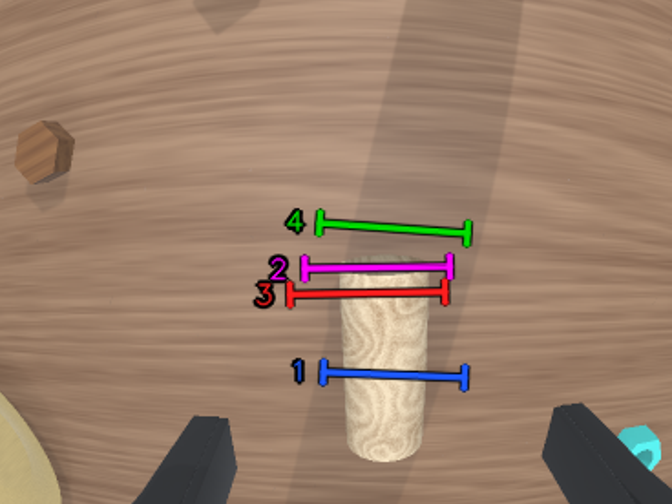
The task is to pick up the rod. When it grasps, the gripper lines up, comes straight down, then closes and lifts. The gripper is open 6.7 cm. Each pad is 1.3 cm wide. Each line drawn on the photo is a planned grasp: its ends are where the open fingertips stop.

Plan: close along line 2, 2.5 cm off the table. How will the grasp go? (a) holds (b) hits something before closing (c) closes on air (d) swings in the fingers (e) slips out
a
